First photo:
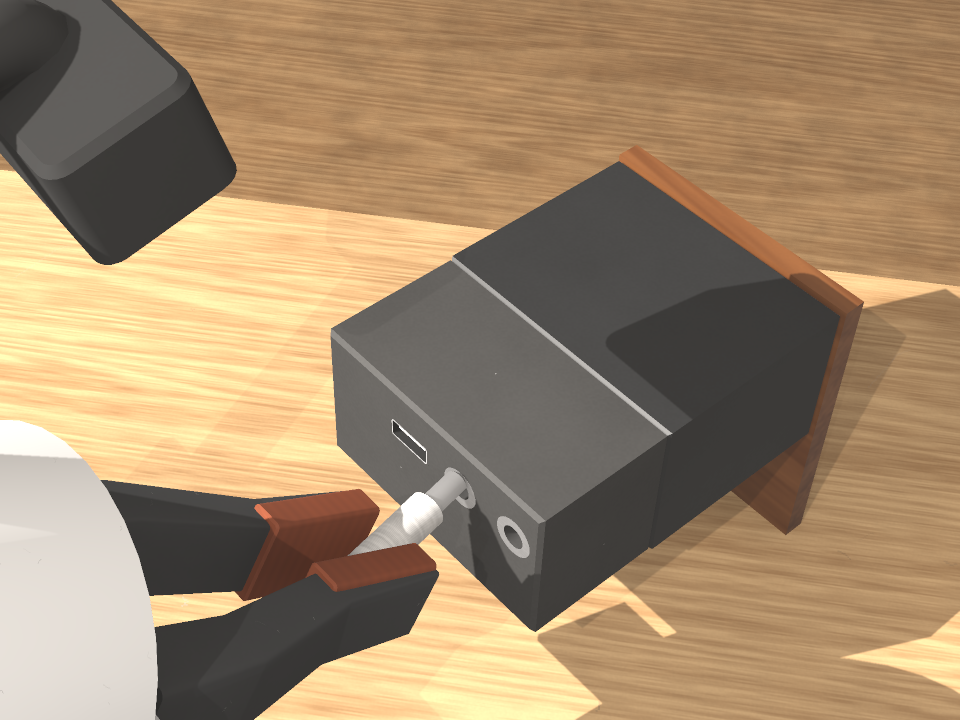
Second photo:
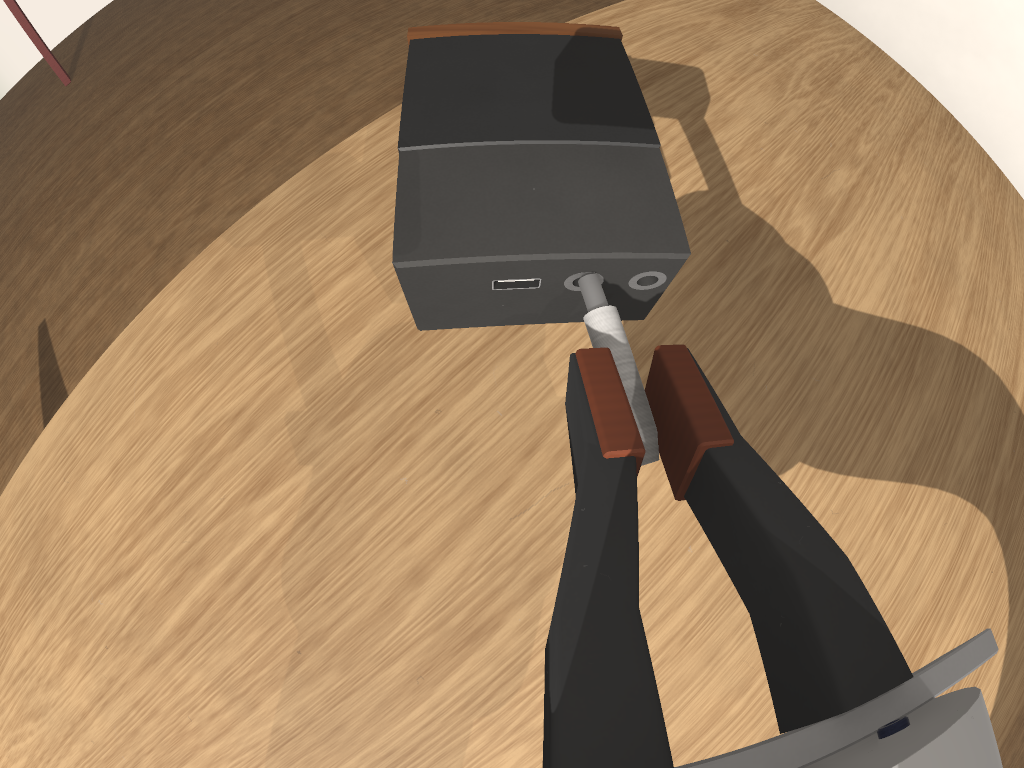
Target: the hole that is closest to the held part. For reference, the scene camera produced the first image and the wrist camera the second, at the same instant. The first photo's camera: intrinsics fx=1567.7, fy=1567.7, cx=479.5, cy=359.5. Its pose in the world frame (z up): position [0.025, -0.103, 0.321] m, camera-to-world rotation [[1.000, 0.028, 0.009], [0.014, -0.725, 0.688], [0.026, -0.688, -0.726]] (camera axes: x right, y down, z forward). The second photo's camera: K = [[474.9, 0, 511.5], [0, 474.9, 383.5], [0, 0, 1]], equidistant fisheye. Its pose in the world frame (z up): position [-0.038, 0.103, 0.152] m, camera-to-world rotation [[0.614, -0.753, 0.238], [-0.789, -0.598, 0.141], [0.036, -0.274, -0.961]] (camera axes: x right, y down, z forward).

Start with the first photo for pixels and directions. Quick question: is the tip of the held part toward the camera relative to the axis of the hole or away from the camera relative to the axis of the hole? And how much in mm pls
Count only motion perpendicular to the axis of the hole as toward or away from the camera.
Toward, 3 mm
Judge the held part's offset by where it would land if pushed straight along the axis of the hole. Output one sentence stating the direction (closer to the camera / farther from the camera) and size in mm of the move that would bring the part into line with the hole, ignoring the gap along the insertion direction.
Move it 3 mm farther from the camera.
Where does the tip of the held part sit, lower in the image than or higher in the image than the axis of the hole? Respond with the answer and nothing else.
Higher
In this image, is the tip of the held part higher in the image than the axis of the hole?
Yes
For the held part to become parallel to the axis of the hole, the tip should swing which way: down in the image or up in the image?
Down
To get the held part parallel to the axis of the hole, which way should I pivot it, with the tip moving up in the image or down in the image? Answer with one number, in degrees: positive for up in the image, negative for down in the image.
-9
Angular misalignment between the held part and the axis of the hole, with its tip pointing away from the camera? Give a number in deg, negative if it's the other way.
5
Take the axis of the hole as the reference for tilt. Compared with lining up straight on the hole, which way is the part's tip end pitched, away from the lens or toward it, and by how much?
Away from the lens, 5°
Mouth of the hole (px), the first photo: (459, 488)
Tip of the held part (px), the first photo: (458, 478)
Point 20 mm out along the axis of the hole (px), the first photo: (391, 533)
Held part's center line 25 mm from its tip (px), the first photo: (386, 547)
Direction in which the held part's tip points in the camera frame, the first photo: [0.62, -0.56, 0.55]
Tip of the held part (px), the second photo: (587, 276)
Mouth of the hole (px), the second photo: (583, 281)
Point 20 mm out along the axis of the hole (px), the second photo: (593, 351)
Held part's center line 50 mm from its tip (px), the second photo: (647, 463)
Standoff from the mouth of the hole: 0 mm
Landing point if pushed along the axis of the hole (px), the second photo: (586, 274)
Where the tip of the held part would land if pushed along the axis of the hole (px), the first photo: (460, 477)
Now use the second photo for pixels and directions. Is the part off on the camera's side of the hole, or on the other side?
the camera's side
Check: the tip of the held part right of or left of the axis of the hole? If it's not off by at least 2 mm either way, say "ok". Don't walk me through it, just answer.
ok
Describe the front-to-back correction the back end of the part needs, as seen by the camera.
Leaning toward the camera
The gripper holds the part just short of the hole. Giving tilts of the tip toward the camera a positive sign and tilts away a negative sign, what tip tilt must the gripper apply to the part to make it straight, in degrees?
-3°
